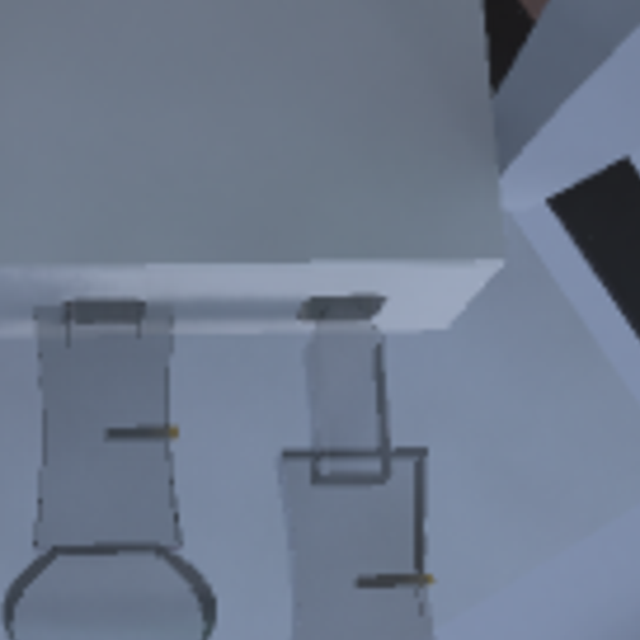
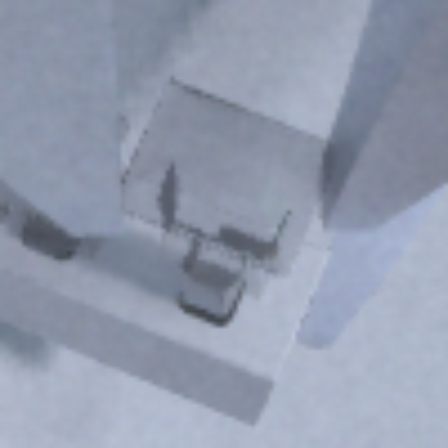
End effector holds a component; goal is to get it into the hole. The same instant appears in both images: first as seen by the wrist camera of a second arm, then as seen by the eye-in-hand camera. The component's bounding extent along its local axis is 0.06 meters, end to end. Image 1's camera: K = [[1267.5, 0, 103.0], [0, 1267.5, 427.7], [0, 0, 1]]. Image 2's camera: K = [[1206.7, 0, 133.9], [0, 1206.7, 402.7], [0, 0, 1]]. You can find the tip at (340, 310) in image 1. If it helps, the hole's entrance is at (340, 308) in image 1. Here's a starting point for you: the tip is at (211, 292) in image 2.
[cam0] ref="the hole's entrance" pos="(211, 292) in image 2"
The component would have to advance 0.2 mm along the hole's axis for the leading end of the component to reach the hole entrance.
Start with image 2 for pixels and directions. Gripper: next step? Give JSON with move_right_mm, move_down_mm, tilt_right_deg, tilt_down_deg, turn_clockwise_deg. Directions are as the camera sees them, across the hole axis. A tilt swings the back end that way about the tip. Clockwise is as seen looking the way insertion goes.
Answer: {"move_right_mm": 0.0, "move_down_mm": 0.0, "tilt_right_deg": 0, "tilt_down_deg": 0, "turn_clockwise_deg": 0}

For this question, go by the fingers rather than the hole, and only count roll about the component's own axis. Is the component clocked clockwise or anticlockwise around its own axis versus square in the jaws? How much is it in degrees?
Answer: clockwise, 24.4 degrees
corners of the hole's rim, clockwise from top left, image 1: (307, 296), (389, 295), (372, 320), (294, 321)
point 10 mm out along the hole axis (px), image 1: (345, 392)
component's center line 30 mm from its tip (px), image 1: (356, 568)
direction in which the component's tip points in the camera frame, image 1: [-0.02, -0.97, 0.23]
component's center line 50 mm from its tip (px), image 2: (225, 184)
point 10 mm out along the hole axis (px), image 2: (213, 275)
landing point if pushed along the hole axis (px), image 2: (211, 292)
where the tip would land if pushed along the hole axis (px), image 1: (340, 308)
